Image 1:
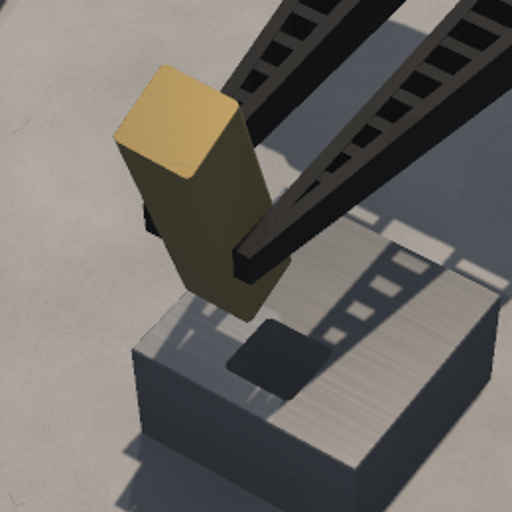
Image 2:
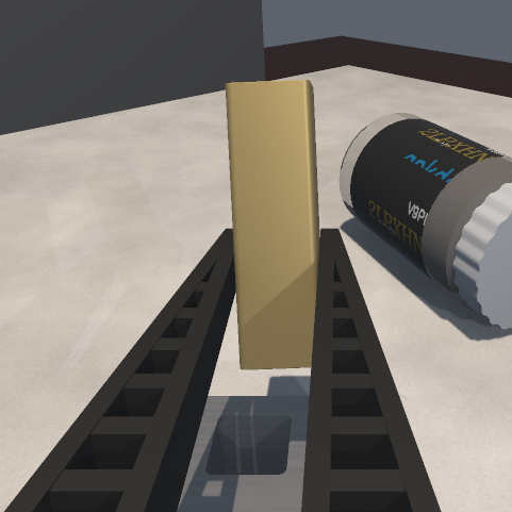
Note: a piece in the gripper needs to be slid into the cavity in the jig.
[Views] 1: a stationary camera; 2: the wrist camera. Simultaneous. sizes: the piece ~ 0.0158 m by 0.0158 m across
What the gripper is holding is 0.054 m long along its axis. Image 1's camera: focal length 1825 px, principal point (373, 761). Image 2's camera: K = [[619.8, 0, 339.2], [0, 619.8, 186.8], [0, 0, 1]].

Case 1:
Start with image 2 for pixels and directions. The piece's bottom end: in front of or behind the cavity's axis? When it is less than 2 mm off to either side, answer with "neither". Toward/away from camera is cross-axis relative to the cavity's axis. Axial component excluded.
neither
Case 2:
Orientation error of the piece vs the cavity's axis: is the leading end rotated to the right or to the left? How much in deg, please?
0°
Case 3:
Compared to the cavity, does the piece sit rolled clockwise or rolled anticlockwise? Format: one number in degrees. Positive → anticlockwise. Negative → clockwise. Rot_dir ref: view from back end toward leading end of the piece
0
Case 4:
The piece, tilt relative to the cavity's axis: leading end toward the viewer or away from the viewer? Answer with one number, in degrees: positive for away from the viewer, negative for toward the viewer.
-19
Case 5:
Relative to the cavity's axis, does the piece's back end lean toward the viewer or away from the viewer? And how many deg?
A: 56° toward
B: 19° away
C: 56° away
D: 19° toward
B
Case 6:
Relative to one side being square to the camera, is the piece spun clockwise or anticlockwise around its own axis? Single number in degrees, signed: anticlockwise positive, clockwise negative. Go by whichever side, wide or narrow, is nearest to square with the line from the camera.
-6
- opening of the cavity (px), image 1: (278, 359)
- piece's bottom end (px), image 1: (238, 272)
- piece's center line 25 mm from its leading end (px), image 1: (211, 208)
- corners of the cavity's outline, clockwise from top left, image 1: (268, 316), (335, 351), (289, 403), (221, 367)
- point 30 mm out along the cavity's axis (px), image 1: (276, 250)
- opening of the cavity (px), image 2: (250, 443)
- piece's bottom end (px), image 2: (284, 355)
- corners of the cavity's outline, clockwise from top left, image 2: (218, 415), (291, 415), (286, 474), (204, 474)
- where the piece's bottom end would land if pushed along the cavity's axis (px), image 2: (287, 436)
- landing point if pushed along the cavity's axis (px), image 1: (241, 348)
